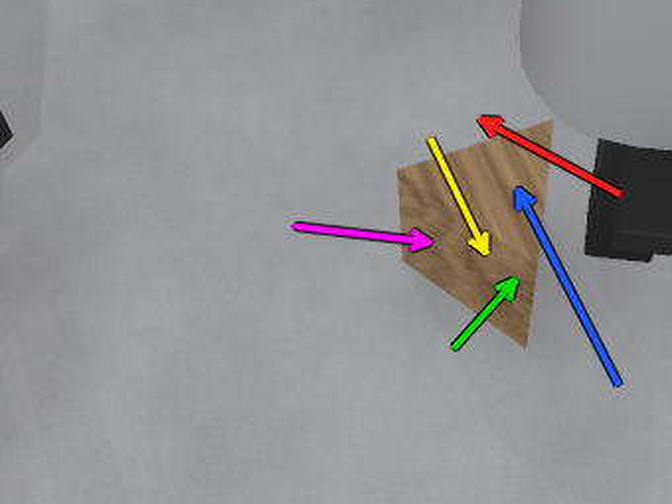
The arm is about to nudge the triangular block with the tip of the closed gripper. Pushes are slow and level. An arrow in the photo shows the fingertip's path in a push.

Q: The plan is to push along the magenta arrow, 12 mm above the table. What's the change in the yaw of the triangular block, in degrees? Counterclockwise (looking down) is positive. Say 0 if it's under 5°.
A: 0

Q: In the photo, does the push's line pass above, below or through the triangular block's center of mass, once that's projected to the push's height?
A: Through it

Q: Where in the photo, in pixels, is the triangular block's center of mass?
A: (492, 230)

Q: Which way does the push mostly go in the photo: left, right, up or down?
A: right

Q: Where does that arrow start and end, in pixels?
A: From (296, 226) to (428, 242)
